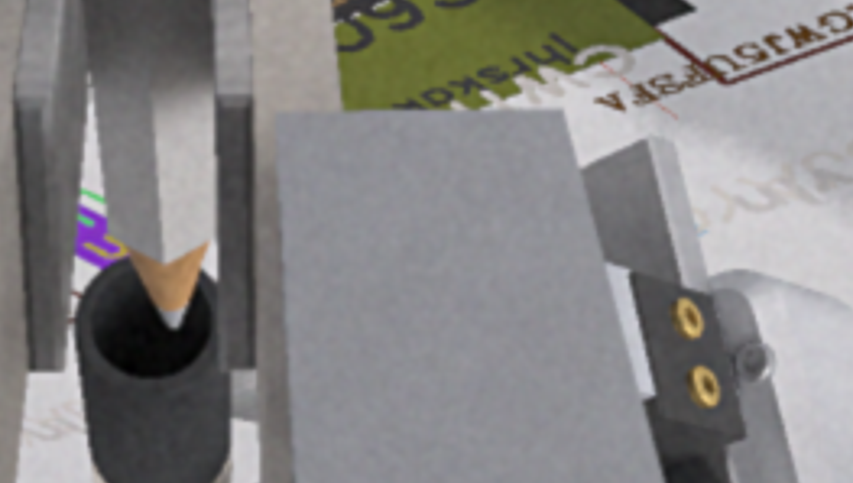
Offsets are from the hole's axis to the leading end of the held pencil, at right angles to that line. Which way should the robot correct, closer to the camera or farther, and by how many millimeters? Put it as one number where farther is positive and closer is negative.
+2 mm

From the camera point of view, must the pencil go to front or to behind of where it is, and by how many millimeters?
To behind, 2 mm

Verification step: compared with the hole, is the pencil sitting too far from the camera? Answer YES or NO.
NO

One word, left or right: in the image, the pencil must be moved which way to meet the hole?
left
